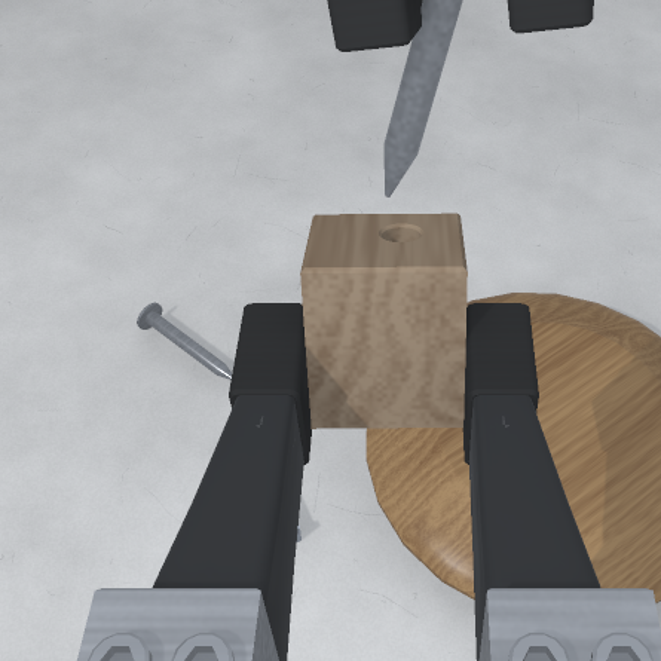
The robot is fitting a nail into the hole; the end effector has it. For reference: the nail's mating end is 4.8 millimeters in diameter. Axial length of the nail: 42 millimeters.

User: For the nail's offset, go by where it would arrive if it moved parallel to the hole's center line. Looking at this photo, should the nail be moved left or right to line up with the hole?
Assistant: It should be moved right.
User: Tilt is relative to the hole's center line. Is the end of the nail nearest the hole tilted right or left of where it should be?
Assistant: left
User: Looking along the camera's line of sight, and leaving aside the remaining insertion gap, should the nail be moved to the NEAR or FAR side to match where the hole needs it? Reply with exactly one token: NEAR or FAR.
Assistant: FAR
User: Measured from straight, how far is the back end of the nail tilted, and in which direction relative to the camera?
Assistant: 3°, toward the camera
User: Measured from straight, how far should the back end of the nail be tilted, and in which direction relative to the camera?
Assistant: 3°, away from the camera
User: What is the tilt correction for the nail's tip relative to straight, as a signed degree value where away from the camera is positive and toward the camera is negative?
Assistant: -3°
